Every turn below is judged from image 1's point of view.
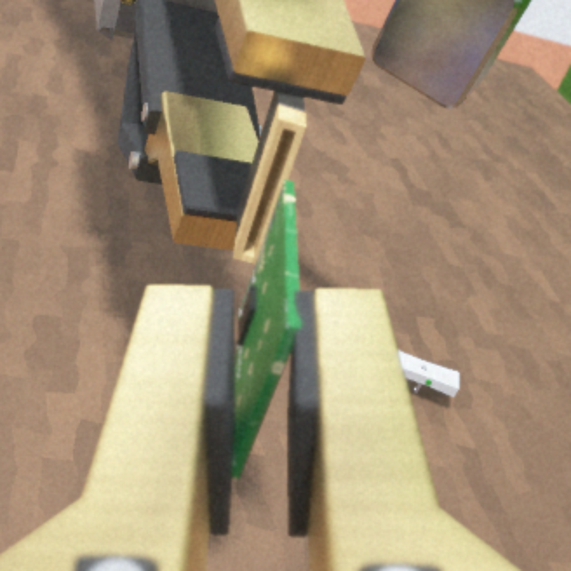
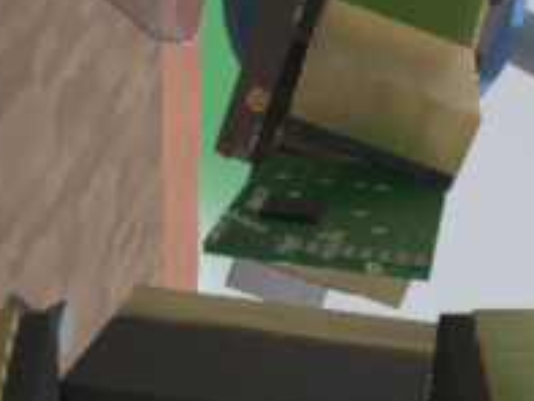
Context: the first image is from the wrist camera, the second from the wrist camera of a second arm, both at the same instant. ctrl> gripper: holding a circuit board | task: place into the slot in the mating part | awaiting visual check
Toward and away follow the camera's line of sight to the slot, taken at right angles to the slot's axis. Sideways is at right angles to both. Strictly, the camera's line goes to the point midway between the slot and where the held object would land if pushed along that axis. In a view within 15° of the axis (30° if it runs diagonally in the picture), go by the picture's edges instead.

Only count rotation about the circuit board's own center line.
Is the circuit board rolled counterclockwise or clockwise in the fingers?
clockwise

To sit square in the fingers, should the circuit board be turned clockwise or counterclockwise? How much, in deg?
16° counterclockwise
